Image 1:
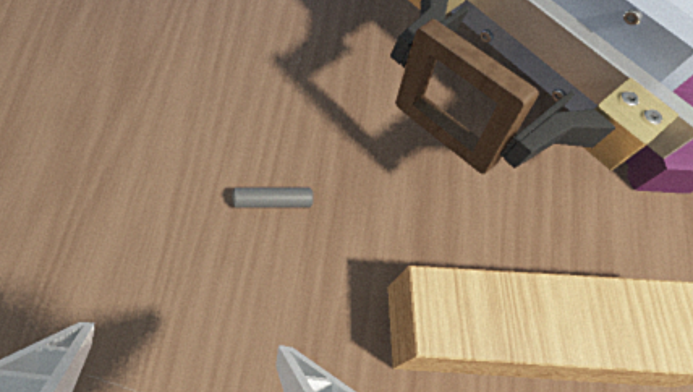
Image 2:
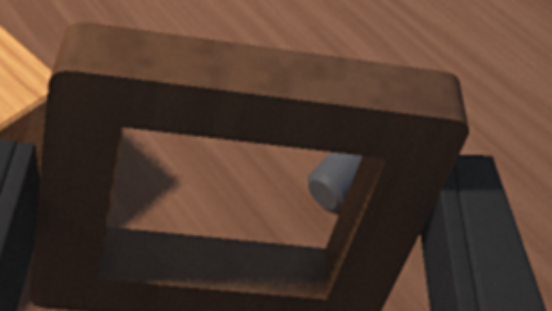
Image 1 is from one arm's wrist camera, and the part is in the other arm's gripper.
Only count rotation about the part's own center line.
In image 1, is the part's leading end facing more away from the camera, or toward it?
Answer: Toward

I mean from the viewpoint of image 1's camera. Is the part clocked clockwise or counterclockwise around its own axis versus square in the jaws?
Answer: Counterclockwise

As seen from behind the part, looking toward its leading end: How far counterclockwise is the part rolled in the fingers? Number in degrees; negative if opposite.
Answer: -7.6

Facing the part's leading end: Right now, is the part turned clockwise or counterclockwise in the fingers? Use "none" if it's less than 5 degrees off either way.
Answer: Counterclockwise
